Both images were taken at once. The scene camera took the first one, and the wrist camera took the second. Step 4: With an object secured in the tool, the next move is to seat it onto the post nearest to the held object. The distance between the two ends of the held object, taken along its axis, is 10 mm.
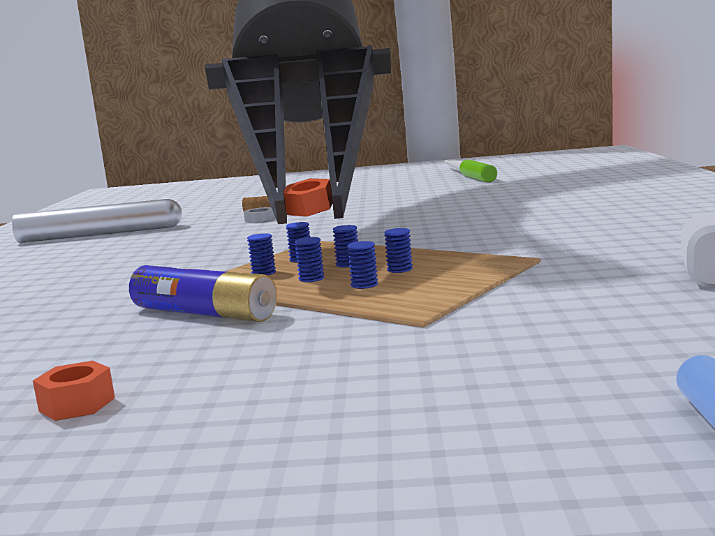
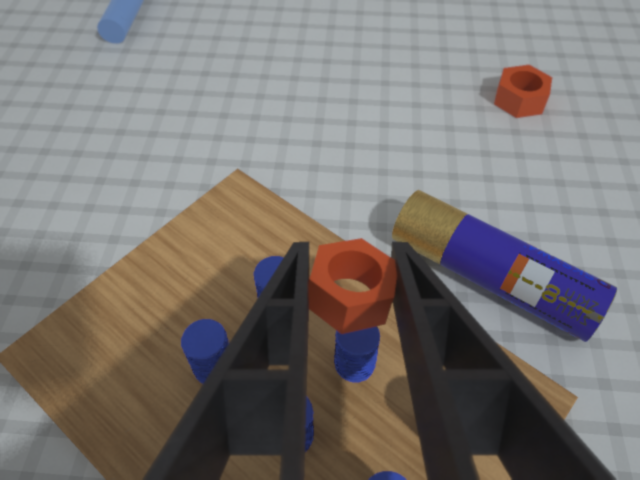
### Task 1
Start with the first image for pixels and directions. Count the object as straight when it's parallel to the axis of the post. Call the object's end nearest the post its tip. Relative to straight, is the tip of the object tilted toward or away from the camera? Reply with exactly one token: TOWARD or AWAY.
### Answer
AWAY
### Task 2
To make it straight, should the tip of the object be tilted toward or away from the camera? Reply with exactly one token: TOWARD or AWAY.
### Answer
TOWARD
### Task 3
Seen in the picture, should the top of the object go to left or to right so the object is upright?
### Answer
right
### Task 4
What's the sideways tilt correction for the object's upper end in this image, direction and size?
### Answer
Right, 6.5°
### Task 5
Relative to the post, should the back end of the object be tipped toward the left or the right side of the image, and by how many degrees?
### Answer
Toward the right side, 6.5 degrees
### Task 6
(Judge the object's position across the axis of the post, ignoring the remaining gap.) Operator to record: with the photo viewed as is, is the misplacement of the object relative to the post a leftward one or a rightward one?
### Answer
Rightward
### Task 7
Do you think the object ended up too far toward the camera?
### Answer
Yes
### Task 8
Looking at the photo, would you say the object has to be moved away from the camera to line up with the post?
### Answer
Yes
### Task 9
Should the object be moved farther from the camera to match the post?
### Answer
Yes
